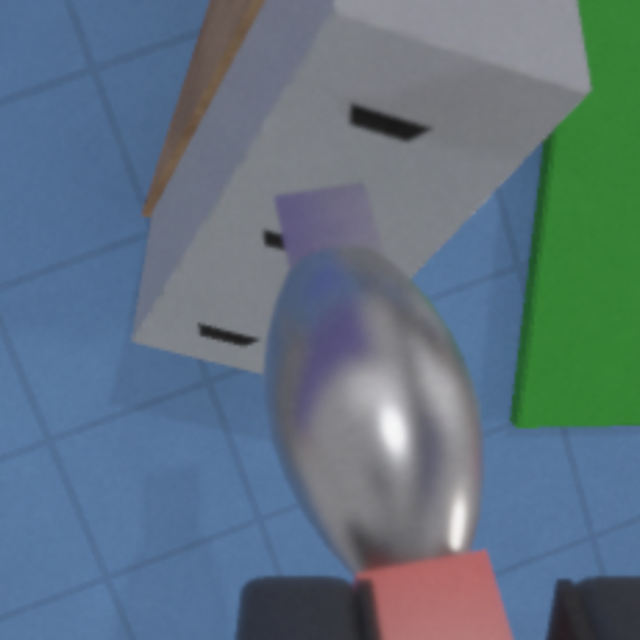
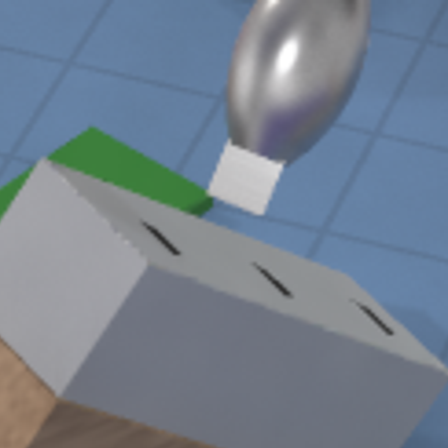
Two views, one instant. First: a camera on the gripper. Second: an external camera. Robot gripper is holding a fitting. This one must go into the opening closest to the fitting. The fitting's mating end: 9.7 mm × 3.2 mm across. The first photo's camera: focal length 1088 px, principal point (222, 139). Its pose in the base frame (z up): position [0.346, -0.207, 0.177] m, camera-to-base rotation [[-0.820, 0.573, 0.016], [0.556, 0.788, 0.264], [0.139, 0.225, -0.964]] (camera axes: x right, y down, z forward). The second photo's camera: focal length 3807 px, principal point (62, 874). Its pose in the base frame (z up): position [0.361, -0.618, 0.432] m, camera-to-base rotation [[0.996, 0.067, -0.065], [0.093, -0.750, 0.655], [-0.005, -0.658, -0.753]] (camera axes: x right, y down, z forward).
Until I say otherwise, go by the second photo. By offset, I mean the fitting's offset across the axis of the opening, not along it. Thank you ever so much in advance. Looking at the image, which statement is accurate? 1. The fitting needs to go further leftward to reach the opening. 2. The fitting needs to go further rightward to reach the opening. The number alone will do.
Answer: 1
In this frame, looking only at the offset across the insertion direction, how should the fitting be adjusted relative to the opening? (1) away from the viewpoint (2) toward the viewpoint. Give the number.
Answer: 1
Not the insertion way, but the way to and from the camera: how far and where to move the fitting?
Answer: 3.5 mm farther from the camera
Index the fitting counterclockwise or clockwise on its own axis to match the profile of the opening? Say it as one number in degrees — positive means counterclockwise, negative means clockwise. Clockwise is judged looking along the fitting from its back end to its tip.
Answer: -20
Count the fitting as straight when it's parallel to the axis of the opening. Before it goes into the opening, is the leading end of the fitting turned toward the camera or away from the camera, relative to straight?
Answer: toward
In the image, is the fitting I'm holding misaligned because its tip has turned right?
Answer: Yes
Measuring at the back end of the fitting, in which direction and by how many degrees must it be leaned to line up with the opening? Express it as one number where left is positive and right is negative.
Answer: -12°
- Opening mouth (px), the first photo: (385, 124)
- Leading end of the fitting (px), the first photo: (317, 196)
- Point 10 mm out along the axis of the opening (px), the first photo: (385, 196)
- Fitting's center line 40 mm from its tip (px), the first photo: (418, 590)
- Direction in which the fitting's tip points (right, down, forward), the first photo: [-0.17, -0.82, 0.55]
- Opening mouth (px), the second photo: (163, 239)
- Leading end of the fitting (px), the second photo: (237, 206)
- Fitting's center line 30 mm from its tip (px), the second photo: (314, 17)
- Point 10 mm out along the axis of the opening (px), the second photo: (199, 185)
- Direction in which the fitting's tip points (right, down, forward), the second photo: [-0.37, 0.91, 0.19]
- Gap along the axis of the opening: 11.3 mm
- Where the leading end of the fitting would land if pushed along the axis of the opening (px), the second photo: (196, 267)
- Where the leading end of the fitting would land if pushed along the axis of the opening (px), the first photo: (321, 115)
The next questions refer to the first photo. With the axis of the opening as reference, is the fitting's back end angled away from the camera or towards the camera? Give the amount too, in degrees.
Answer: Away, 7°
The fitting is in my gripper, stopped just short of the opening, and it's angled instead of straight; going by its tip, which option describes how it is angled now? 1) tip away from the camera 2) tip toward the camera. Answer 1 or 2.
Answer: 2
